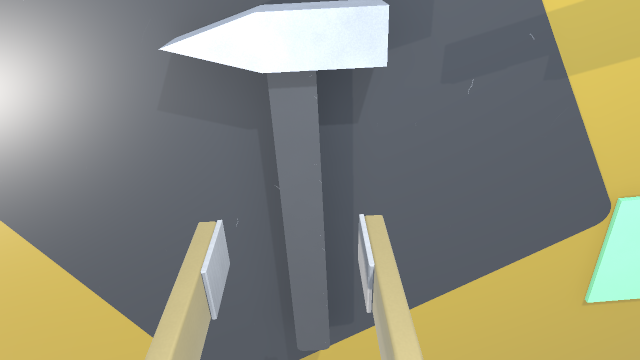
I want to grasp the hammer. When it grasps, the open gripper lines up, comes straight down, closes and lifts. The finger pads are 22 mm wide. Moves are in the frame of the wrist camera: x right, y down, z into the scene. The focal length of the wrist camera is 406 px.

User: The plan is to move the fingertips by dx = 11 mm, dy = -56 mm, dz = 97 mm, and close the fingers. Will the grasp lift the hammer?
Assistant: No.

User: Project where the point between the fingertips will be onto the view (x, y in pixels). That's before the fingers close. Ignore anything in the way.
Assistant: (320, 128)

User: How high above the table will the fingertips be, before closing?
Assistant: 11 mm

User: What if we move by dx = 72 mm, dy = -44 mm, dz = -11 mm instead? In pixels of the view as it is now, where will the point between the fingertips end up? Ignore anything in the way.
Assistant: (486, 123)

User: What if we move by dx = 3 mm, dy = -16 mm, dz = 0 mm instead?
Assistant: (299, 199)

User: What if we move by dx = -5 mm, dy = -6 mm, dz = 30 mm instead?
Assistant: (286, 217)

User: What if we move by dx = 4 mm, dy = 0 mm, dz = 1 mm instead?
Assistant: (303, 239)

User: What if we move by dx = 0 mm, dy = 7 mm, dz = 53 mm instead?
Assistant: (299, 237)

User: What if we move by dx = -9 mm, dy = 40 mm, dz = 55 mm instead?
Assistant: (282, 299)
